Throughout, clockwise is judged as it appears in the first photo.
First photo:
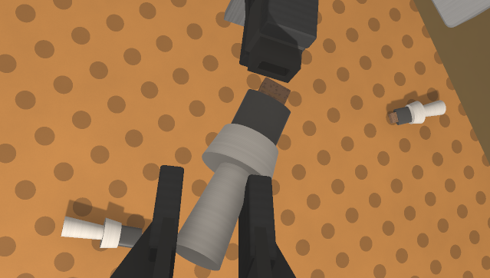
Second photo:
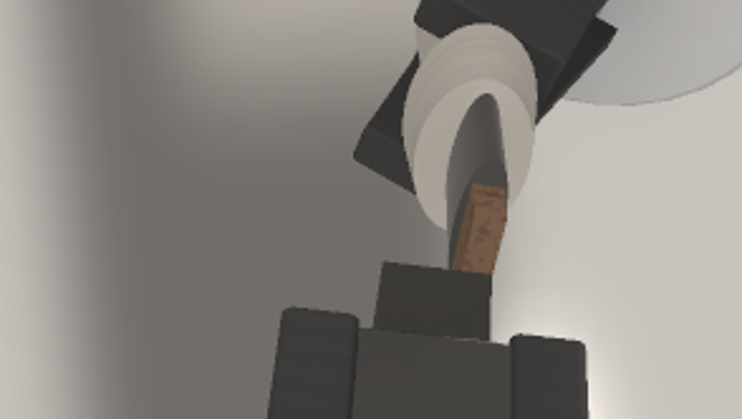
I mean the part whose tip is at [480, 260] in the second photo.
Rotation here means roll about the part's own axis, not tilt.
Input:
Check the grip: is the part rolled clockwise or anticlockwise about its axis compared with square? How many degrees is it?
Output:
clockwise, 9°
